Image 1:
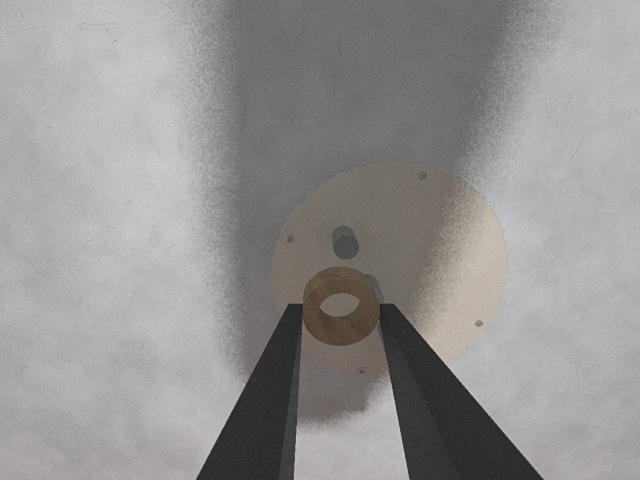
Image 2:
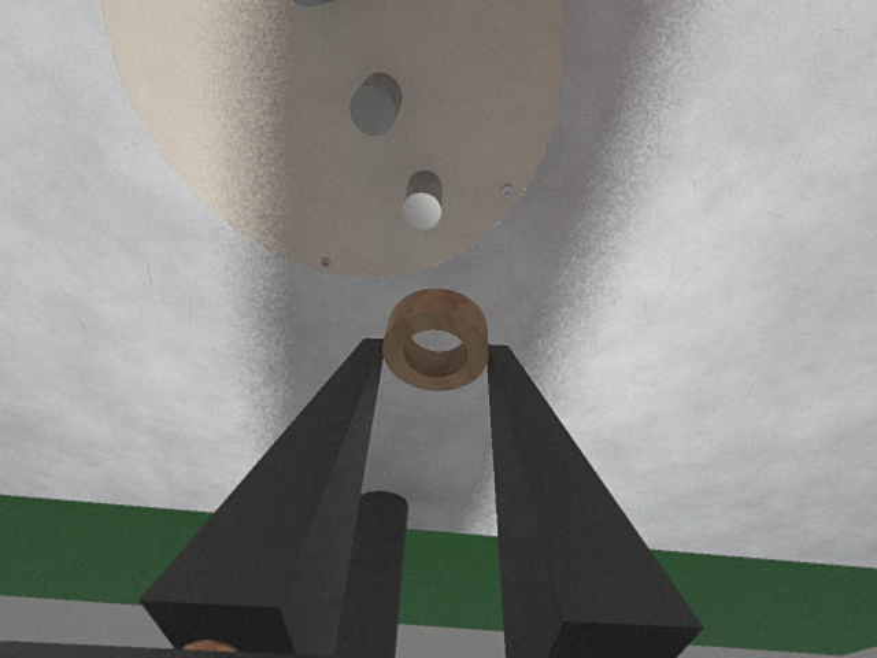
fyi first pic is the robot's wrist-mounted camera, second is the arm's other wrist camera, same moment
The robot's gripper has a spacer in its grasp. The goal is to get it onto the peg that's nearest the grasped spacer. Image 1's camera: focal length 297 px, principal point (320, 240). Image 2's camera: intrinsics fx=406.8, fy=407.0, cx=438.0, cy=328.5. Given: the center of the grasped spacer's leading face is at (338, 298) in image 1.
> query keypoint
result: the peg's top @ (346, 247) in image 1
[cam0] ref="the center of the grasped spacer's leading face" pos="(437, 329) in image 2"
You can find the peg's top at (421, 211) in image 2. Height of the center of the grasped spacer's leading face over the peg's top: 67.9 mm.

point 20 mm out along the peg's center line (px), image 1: (349, 259)
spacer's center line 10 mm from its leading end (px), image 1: (341, 313)
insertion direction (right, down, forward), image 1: [0.00, -0.29, 0.96]
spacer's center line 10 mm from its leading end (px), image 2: (435, 353)
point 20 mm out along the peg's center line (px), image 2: (418, 236)
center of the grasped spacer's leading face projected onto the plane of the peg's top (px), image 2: (443, 217)
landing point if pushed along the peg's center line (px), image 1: (331, 244)

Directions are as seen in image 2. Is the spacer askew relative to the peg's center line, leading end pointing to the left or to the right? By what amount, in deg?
right, 1.9°

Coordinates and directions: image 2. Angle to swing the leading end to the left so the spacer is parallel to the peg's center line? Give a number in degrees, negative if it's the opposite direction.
1.9

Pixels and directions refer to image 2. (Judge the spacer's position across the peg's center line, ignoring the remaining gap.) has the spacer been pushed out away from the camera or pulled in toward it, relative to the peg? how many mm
pushed out away from the camera, 1.4 mm

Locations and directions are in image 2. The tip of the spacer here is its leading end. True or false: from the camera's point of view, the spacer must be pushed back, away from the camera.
False
